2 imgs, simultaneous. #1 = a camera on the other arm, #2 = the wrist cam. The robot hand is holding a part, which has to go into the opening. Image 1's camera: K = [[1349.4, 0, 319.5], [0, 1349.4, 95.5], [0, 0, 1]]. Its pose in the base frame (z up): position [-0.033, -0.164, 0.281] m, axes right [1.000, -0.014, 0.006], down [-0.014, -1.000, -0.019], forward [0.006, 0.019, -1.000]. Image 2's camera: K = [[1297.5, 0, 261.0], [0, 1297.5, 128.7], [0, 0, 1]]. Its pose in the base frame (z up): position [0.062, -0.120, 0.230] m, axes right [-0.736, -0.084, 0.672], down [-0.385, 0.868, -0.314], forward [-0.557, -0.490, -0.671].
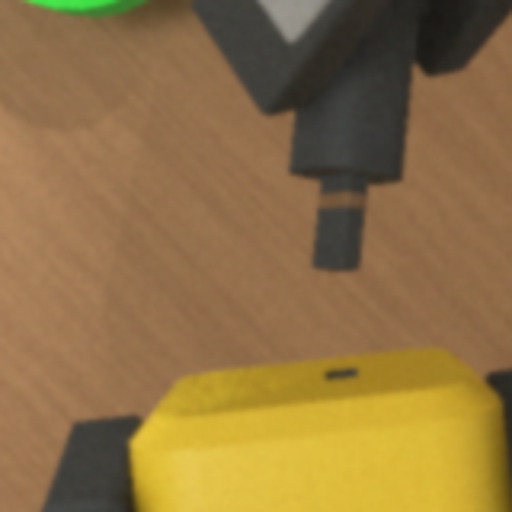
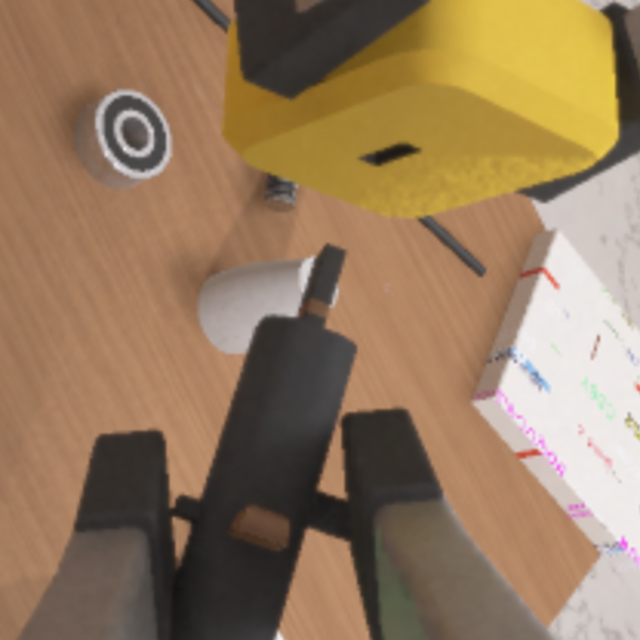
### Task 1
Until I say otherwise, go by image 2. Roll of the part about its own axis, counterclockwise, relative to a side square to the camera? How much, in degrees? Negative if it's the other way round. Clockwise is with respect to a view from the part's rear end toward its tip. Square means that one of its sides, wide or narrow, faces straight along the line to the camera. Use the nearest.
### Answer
-8
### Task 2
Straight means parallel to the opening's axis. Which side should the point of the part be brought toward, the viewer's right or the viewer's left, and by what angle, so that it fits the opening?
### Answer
The viewer's left, 14°
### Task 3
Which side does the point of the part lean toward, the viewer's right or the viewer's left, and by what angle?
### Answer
The viewer's right, 14°
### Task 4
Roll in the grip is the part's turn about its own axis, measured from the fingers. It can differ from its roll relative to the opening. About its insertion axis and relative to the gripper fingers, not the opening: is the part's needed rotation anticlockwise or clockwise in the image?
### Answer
anticlockwise
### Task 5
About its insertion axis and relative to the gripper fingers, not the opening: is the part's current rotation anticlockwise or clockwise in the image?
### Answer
clockwise
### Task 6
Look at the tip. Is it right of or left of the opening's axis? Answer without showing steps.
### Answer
Left
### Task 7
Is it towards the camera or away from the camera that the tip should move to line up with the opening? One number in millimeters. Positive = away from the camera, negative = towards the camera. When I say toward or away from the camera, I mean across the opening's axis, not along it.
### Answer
-5.5
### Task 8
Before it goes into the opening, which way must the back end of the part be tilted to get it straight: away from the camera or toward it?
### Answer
The back end must be tilted 4° away from the camera.
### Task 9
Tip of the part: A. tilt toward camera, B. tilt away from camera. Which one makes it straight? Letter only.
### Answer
A
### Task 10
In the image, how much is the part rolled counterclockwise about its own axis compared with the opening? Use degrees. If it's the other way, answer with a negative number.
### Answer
31
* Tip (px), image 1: (335, 269)
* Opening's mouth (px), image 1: (341, 373)
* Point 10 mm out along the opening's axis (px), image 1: (330, 276)
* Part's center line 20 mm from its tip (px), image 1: (353, 92)
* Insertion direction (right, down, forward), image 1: [0.11, 0.99, -0.07]
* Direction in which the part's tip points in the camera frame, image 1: [-0.10, 0.97, -0.20]
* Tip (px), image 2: (330, 254)
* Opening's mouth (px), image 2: (389, 154)
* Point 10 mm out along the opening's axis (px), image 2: (388, 239)
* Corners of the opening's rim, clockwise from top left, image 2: (355, 158), (403, 141), (424, 150), (376, 166)
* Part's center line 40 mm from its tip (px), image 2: (222, 613)
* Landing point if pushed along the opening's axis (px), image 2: (332, 171)
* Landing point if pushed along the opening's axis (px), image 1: (345, 363)
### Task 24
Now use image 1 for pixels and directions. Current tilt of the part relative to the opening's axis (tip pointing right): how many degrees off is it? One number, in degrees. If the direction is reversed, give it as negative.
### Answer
-12
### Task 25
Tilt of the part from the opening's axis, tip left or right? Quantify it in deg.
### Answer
Left, 12°
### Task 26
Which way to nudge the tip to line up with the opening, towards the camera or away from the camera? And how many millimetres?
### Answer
Towards, 8.4 mm
